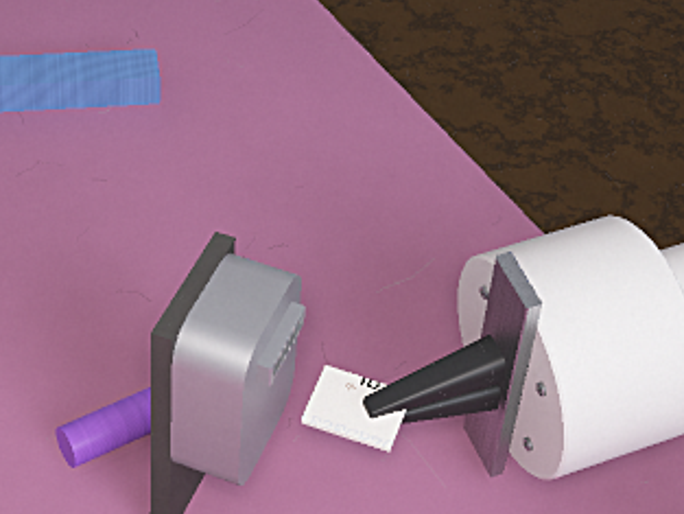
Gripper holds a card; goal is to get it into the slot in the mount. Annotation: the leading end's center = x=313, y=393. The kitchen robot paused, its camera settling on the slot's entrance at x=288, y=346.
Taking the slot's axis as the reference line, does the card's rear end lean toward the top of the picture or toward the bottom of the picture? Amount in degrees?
up, 1°
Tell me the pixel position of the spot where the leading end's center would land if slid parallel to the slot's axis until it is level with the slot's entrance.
x=297, y=388
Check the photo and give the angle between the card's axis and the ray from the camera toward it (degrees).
79°
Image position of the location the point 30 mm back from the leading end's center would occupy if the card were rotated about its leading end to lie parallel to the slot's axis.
x=395, y=421
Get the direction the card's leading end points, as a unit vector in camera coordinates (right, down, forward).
[-0.93, -0.25, 0.28]
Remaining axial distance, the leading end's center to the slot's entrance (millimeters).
5.7 mm
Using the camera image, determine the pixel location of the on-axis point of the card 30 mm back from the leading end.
x=395, y=420
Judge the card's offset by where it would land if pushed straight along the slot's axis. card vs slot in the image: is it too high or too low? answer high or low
low
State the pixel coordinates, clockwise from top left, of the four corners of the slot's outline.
x=302, y=316, x=302, y=323, x=273, y=377, x=273, y=369
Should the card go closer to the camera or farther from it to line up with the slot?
Closer
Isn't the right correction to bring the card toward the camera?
Yes
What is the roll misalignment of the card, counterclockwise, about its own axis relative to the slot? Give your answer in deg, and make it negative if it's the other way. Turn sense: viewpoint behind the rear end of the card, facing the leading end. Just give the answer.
8
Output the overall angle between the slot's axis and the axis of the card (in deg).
1°
